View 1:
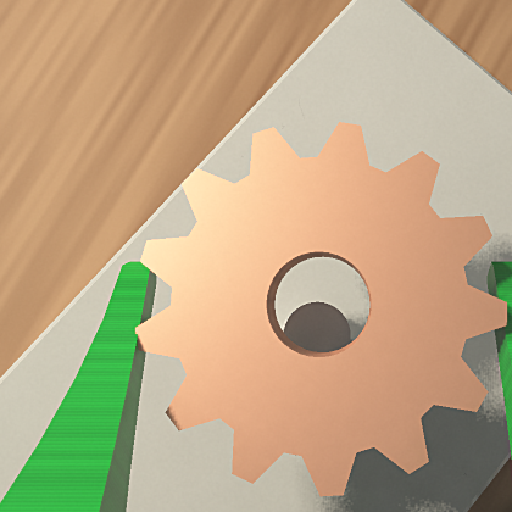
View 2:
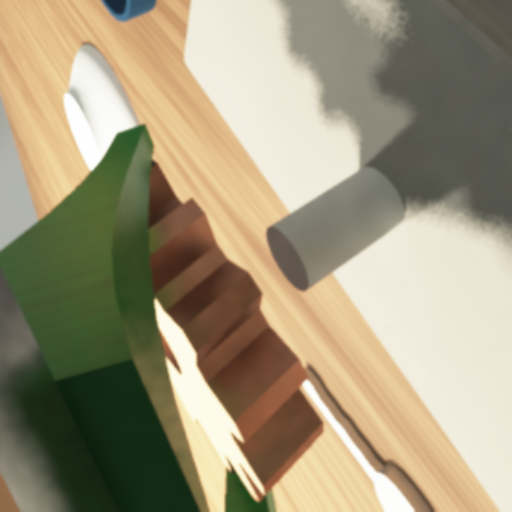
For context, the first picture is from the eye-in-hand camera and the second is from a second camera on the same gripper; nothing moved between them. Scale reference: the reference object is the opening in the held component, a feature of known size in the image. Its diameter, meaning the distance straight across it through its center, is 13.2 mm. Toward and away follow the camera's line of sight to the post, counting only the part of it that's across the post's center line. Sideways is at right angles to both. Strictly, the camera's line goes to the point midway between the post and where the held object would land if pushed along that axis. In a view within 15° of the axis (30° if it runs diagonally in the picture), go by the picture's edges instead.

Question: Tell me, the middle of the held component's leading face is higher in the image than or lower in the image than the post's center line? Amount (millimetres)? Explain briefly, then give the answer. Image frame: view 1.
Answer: Leading end at (322, 304), post at (317, 335)
Gap along the axis ≈ 11.6 mm
Pushed straight on, it lands at (316, 307)
Its miss has a component of 28.4 px toward the top of the picture
Scale that way ≈ 6.57 px/mm
Offset = 28.4 / 6.57 = 4.3 mm
Final answer: 4.3 mm higher

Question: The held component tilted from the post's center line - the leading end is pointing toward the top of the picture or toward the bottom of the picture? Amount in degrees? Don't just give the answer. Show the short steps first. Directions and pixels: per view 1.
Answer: Leading end at (322, 304)
10 mm back along its center line: (318, 304)
If it were straight, that would be at (327, 301)
The difference has a component of 2.8 px toward the bottom of the picture
At about 8.02 px/mm, that's 2.8 / 8.02 = 0.3 mm
Its rear end leans asin(0.3 / 10) = 2° that way, so its leading end points toward the top of the picture
Final answer: 2° up

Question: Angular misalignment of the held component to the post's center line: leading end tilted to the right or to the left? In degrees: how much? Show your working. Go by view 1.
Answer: Leading end at (322, 304)
10 mm back along its center line: (318, 304)
If it were straight, that would be at (327, 301)
The difference has a component of 9.2 px to the left
At about 7.97 px/mm, that's 9.2 / 7.97 = 1.2 mm
Its rear end leans asin(1.2 / 10) = 7° that way, so its leading end points to the right
Final answer: 7° right

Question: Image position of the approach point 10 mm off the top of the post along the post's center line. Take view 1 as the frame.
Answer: (321, 335)

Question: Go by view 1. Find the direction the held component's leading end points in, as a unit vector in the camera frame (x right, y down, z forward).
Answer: [0.05, 0.10, 0.99]

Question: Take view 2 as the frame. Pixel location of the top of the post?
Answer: (286, 258)

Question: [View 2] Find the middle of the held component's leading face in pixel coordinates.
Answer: (209, 285)

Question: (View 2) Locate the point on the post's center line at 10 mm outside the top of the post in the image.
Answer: (232, 294)

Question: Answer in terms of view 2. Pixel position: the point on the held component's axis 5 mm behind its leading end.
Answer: (183, 308)

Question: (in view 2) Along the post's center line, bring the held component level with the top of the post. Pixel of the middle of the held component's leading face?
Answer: (270, 246)

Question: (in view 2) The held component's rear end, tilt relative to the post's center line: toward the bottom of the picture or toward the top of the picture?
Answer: Down
